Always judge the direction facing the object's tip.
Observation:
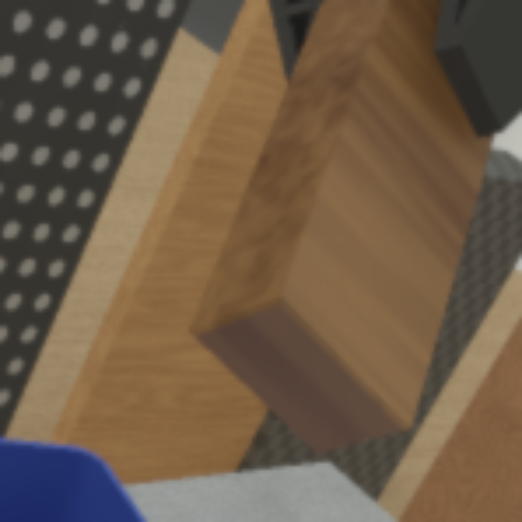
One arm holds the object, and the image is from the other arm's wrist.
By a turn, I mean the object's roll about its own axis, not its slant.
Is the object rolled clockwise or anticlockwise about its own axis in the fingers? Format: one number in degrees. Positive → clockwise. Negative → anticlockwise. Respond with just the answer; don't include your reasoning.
-12
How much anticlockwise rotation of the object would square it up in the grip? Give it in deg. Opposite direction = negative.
-12
